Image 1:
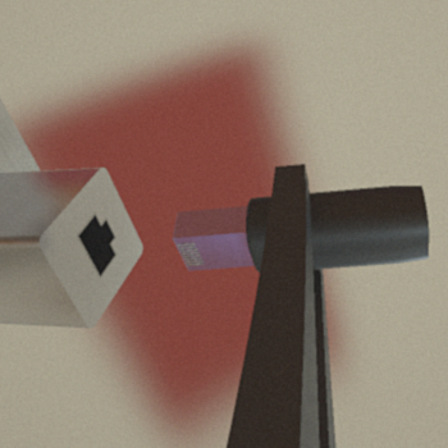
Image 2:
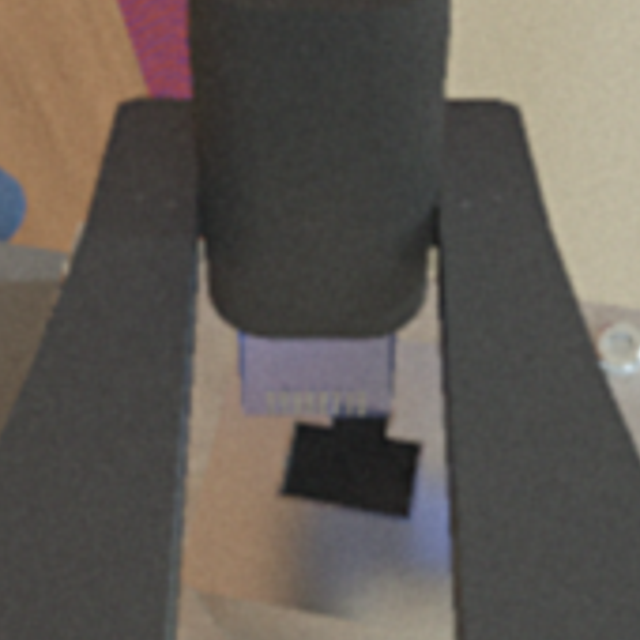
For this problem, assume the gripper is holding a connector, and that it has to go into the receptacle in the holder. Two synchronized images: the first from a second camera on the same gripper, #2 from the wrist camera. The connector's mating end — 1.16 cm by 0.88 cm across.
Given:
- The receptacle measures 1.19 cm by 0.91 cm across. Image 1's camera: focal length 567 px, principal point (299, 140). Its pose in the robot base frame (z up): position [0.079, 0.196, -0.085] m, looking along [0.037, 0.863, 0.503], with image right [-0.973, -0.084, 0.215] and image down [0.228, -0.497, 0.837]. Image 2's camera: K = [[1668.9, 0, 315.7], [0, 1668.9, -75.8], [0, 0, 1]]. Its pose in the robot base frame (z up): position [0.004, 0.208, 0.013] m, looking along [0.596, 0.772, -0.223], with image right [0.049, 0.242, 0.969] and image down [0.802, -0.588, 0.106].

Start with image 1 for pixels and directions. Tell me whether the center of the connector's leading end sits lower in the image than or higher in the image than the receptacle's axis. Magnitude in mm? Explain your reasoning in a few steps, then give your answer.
Tip at (182, 241), receptacle at (97, 245)
Gap along the axis ≈ 21.0 mm
Pushed straight in, it lands at (97, 242)
Its miss has a component of 3.7 px toward the top of the picture
Scale that way ≈ 4.66 px/mm
Offset = 3.7 / 4.66 = 0.8 mm
Final answer: 0.8 mm higher

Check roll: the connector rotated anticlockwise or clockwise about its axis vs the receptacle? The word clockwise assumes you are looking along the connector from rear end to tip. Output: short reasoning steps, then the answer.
Across its tip, its midline runs from (179, 259) to (185, 224)
Matched to the receptacle, that would run from (178, 256) to (187, 227)
So it's rolled about 13° anticlockwise
Final answer: Anticlockwise

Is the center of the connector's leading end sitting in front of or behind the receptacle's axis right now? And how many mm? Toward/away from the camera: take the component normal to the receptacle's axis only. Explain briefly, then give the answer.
Image 1: tip at (182, 241), receptacle at (97, 245)
Image 2: tip at (317, 379), receptacle at (350, 468)
Let g be the gap along the axis, d the offset away from image 1's camera, and s the offset downward in image 1
s ≈ -0.8 mm
In image 1 it looks 16.6 mm out along the axis: 0.79 g + 0.61 d = 16.6
In image 2 it looks -0.2 mm across the axis (right is positive): 0.96 d + 0.28 s = -0.2
Solving: g = 21.0 mm, d = 0.0 mm
Final answer: 0.0 mm

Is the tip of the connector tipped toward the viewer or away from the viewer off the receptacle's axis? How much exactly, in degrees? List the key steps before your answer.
If it were straight, the connector would be seen about 60° from end-on
It's seen about 72° from end-on
Its rear end leans 72 - 60 = 12° away from the viewer, so its tip points toward the viewer
Final answer: 12° toward

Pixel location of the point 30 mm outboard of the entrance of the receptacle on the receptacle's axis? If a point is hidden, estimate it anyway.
(222, 245)

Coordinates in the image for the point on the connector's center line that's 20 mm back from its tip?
(277, 234)

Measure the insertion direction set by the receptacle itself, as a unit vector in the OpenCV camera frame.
[-0.95, 0.06, 0.31]

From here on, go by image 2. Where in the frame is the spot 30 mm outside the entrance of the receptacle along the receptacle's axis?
(308, 345)

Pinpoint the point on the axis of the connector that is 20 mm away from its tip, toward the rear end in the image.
(317, 232)

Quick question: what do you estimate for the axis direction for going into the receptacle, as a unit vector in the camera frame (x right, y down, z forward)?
[0.12, 0.57, 0.81]

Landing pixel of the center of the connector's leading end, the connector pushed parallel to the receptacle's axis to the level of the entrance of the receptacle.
(345, 461)
